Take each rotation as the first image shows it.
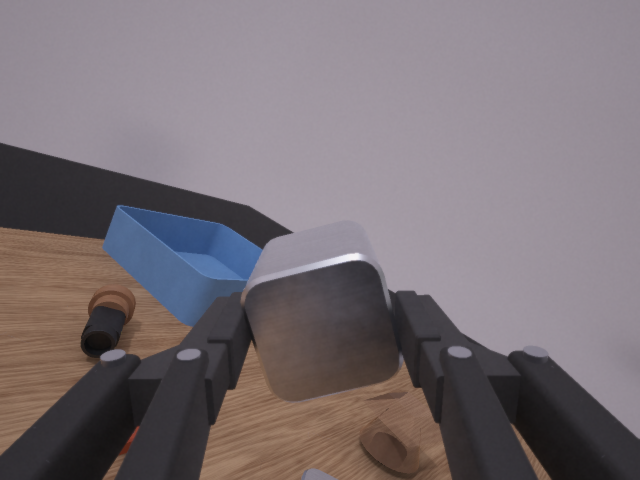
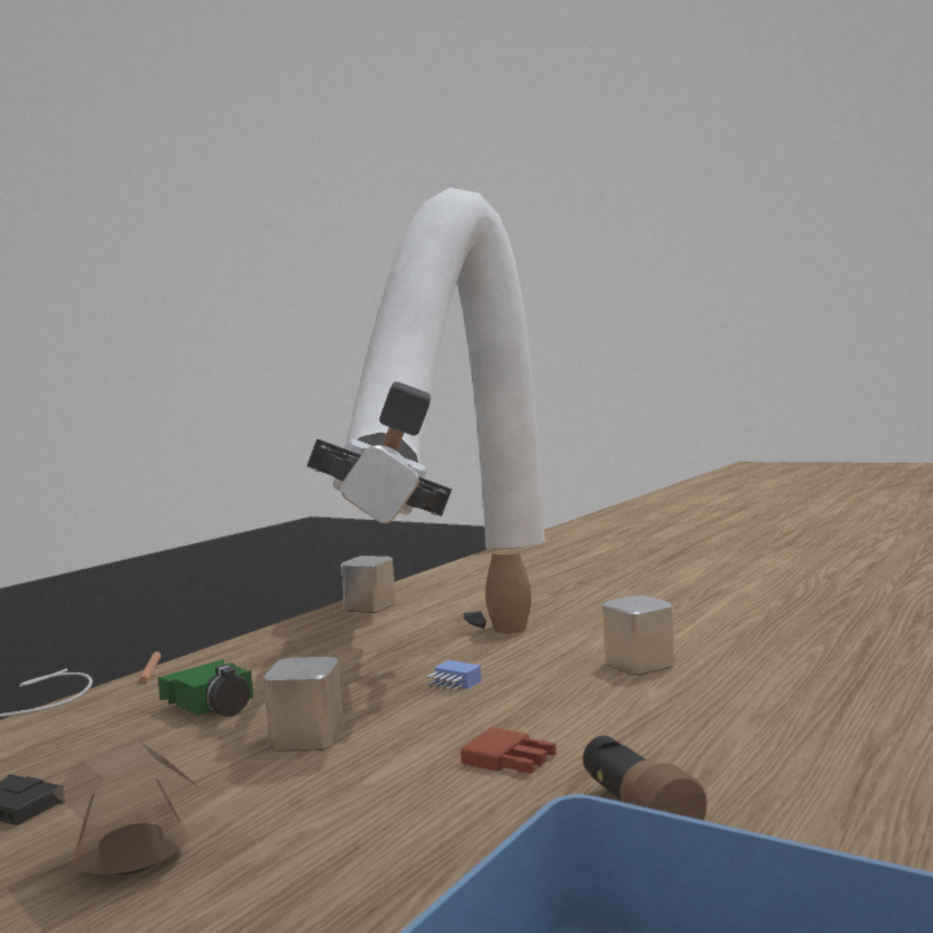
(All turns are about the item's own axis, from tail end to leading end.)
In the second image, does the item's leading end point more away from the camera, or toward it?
toward

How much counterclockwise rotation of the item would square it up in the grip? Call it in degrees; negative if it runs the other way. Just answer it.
-14

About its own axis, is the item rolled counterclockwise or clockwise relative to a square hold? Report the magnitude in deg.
counterclockwise, 14°
